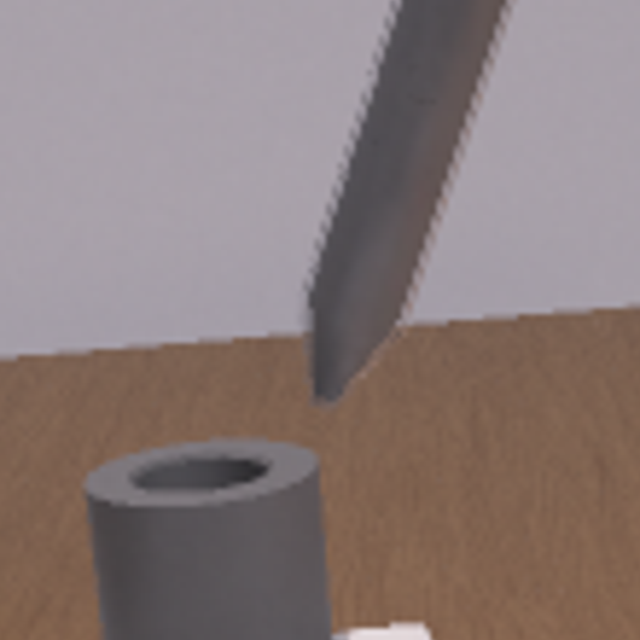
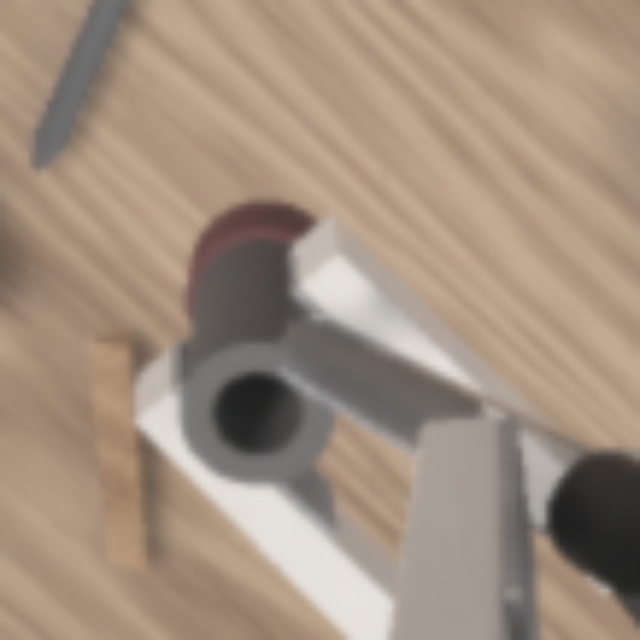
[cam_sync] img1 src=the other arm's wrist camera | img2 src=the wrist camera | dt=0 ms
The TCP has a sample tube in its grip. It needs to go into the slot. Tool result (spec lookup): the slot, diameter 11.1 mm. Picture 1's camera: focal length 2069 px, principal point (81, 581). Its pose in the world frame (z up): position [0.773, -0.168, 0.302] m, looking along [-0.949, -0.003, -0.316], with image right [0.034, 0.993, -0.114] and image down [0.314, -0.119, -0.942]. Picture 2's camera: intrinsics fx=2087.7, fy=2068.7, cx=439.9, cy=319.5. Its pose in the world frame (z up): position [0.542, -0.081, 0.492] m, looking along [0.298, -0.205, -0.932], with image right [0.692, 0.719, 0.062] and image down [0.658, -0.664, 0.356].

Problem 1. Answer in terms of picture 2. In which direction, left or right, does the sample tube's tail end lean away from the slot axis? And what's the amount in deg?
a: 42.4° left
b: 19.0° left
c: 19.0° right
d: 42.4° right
c

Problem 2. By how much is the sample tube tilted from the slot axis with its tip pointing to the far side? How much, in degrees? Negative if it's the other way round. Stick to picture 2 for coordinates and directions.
11.0

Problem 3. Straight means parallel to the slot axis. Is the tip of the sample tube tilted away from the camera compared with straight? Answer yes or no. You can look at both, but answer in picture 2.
yes

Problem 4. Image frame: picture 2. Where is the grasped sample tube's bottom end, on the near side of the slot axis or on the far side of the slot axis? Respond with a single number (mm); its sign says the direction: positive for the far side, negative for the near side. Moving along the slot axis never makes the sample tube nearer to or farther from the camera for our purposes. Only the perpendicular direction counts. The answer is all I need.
-11.3

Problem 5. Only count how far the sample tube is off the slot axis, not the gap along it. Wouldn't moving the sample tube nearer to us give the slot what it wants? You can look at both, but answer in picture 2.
No
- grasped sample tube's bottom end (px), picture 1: (321, 405)
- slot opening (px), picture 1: (200, 471)
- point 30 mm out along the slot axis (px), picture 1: (163, 98)
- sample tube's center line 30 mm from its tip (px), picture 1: (435, 52)
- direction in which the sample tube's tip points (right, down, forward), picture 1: [-0.25, 0.88, 0.40]
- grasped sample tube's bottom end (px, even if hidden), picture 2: (291, 340)
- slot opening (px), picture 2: (257, 415)
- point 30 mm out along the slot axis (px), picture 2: (251, 523)
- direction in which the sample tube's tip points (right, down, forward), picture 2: [-0.39, -0.17, 0.90]
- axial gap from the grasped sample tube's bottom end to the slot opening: 3.0 mm
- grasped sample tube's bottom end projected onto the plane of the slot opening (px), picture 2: (291, 331)
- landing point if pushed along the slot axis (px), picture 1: (324, 440)

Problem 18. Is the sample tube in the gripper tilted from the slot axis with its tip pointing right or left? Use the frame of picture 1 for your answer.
left

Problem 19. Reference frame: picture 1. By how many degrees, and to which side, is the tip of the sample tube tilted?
21.3° to the left
